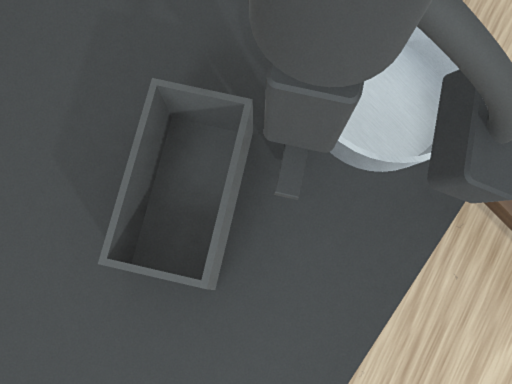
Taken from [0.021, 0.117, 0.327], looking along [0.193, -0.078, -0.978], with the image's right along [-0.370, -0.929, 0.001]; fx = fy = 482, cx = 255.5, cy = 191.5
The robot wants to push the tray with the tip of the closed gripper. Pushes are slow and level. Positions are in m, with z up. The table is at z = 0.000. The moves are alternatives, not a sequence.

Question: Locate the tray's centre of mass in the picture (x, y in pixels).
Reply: [186, 190]

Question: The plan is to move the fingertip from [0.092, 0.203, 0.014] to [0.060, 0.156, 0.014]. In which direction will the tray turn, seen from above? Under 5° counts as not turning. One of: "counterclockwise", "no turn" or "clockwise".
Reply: counterclockwise

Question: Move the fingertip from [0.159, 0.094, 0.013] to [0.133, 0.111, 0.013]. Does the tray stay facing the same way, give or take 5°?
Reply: Yes

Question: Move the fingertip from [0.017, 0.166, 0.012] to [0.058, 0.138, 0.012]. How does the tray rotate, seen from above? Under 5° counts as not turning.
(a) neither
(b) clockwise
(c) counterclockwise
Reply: c

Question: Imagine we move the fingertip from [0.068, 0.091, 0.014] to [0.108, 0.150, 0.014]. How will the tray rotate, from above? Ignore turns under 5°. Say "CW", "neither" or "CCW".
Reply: neither

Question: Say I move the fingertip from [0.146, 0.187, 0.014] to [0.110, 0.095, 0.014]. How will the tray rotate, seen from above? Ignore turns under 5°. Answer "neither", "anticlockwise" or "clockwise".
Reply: clockwise

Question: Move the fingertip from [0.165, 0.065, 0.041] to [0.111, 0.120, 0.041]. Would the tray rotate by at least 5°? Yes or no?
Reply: No

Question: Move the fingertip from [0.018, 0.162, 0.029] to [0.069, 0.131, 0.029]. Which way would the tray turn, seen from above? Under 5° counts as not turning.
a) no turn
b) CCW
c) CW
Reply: b

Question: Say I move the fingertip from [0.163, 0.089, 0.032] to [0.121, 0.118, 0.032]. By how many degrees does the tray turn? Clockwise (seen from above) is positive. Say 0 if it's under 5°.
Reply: 0

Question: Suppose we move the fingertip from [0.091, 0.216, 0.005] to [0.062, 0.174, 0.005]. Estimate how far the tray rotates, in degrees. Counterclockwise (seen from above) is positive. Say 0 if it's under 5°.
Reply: 17
